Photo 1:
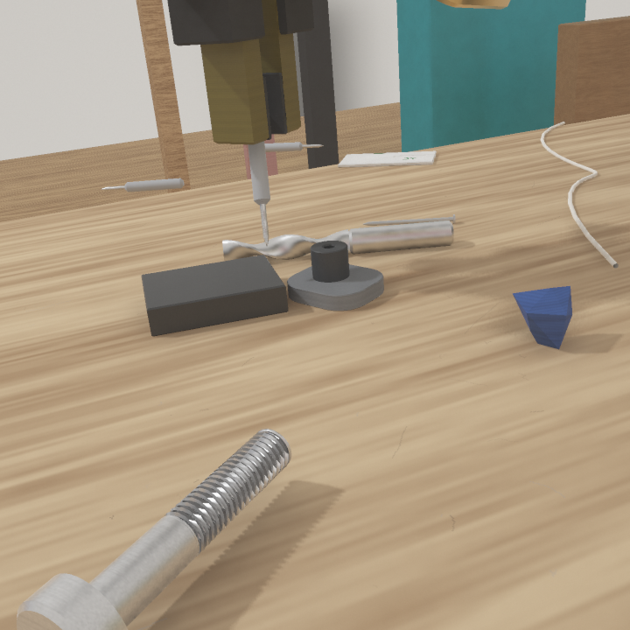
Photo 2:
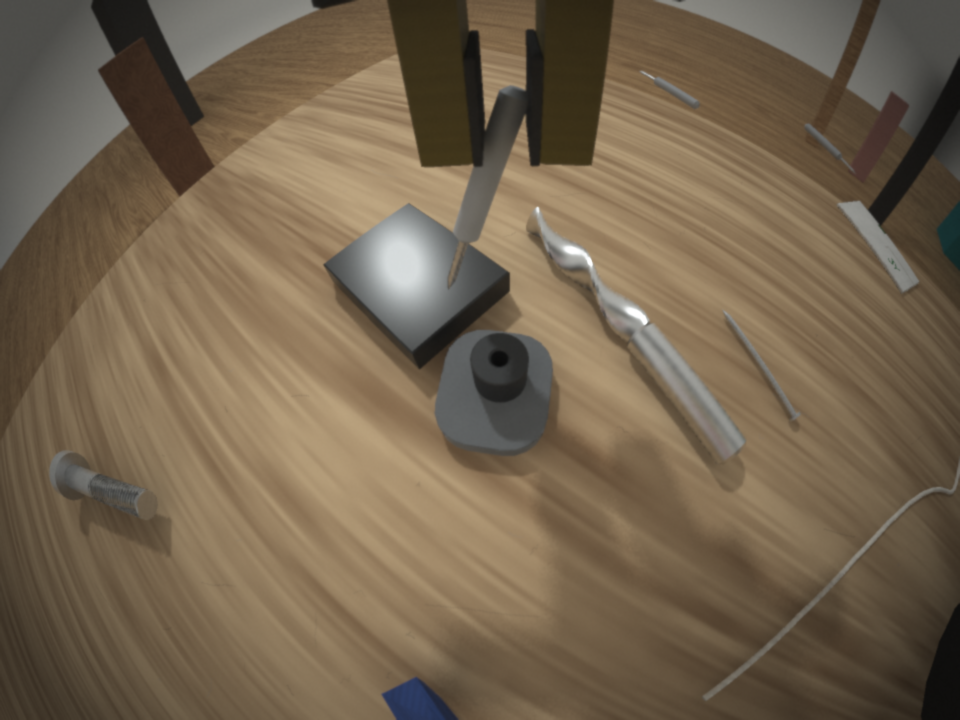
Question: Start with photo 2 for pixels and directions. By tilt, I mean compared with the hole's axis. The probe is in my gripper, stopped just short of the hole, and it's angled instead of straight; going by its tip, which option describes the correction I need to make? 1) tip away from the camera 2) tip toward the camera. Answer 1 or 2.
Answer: 1
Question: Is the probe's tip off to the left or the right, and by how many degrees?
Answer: The left, 22°
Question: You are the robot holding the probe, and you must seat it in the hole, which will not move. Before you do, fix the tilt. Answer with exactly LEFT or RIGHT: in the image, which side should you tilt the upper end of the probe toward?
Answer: LEFT
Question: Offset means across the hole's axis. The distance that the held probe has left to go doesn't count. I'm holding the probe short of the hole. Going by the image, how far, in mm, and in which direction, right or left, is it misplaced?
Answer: 11.5 mm, left
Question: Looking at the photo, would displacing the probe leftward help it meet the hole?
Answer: No
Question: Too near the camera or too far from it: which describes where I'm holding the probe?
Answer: Too far from it.
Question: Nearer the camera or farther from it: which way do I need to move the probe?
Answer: Nearer the camera.
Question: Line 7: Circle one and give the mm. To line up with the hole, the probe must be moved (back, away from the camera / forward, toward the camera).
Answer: Forward, toward the camera, 23.9 mm
